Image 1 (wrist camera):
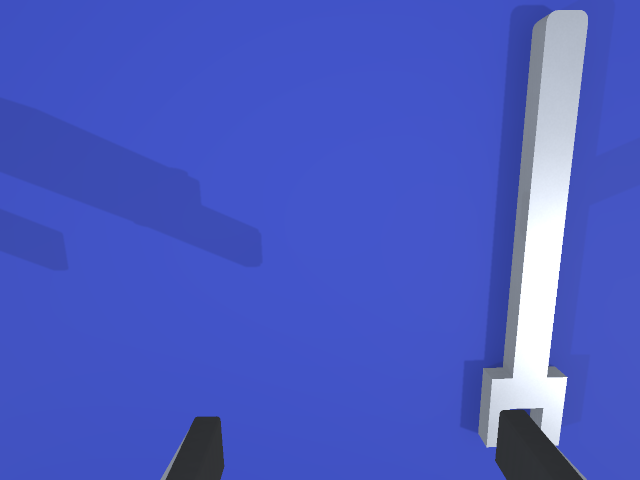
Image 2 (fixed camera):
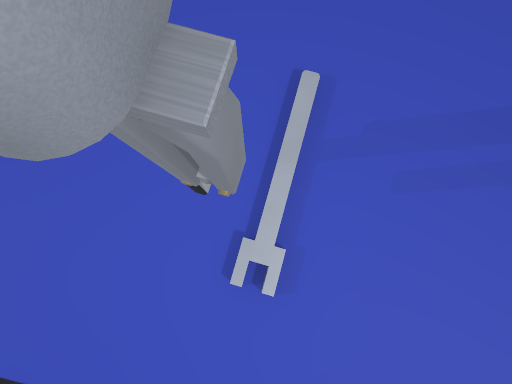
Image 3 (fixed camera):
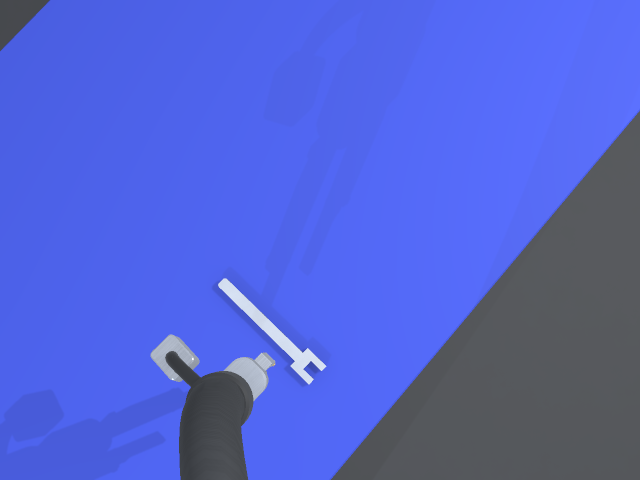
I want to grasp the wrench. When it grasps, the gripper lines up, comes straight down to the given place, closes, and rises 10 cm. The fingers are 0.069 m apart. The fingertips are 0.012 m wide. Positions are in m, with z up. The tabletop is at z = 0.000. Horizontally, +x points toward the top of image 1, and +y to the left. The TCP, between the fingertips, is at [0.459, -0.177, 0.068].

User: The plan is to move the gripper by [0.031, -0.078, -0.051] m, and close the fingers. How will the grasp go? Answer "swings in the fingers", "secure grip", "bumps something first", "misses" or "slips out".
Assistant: misses

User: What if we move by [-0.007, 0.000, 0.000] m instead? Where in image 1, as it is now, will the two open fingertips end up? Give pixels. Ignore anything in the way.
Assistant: [224, 465] and [493, 459]

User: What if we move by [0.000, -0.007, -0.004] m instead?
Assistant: [251, 431] and [514, 425]

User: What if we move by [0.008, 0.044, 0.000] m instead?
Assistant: [42, 416] and [323, 410]

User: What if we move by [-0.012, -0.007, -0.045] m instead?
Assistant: [273, 380] and [455, 376]

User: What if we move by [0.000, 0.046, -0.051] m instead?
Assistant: [134, 344] and [313, 341]

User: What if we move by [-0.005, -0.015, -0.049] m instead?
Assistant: [293, 358] and [473, 355]
